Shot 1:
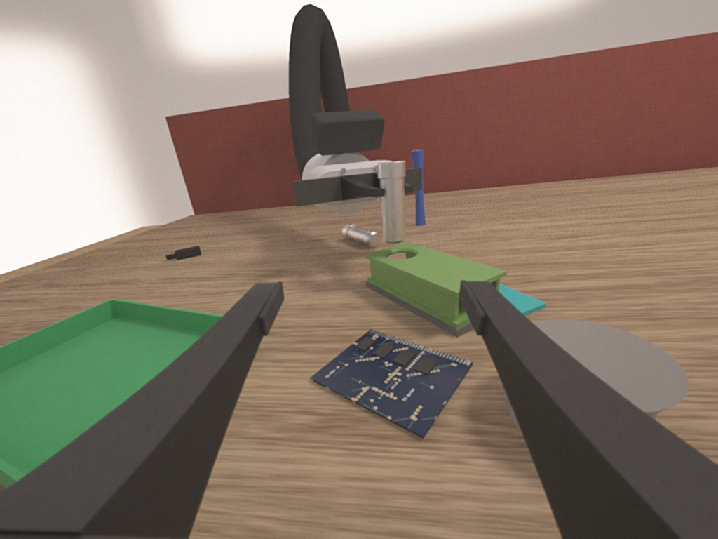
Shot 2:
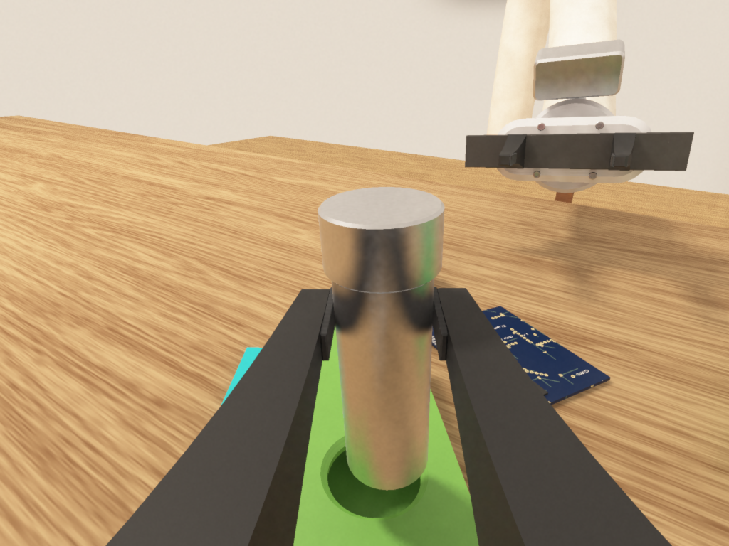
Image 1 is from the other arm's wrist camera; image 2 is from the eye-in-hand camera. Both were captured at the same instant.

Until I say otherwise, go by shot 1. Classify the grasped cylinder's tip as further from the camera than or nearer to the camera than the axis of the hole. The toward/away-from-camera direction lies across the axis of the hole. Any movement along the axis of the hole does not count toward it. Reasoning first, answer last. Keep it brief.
Shot 1: tip at x=394, y=241, hole at x=401, y=253
Shot 2: tip at x=387, y=459, hole at x=374, y=469
Let g be the gap along the axis, d the offset away from shot 1's camera, and s the offset to the right in shot 1
s ≈ -5.2 mm
In shot 1 it looks 10.8 mm out along the axis: 0.94 g + 0.33 d = 10.8
In shot 2 it looks 2.3 mm out along the axis: 0.64 g - 0.68 d + 0.35 s = 2.3
Solving: g = 10.2 mm, d = 3.6 mm
Final answer: further
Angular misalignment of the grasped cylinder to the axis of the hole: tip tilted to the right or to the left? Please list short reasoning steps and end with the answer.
Tip at x=394, y=241
50 mm back along its center line: x=391, y=179
If it were straight, that would be at x=389, y=179
The difference has a component of 2.4 px to the right
At about 1.29 px/mm, that's 2.4 / 1.29 = 1.9 mm
Its tail end leans asin(1.9 / 50) = 2° that way, so its tip points to the left
Final answer: left
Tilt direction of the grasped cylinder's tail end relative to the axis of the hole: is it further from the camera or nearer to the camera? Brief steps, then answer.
If it were straight, the grasped cylinder would be seen about 73° from end-on
It's seen about 76° from end-on
Its tail end leans 76 - 73 = 3° further from the camera, so its tip points nearer to the camera
Final answer: further
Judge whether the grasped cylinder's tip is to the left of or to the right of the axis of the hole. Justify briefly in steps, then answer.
Tip at x=394, y=241, hole at x=401, y=253
Gap along the axis ≈ 10.2 mm
Pushed straight in, it lands at x=395, y=252
Its miss has a component of 6.2 px to the left
Scale that way ≈ 1.2 px/mm
Offset = 6.2 / 1.2 = 5.2 mm
Final answer: left
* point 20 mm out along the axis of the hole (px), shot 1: x=399, y=230
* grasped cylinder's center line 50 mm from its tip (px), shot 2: x=382, y=270
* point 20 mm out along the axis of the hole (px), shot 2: x=376, y=410
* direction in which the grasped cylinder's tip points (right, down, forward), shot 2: [0.04, 0.89, 0.45]
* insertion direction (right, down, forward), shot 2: [-0.02, 0.90, 0.43]
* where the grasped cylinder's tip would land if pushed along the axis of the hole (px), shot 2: x=385, y=489
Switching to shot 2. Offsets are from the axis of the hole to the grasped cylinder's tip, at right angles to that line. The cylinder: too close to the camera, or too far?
Too close
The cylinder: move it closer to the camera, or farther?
Farther
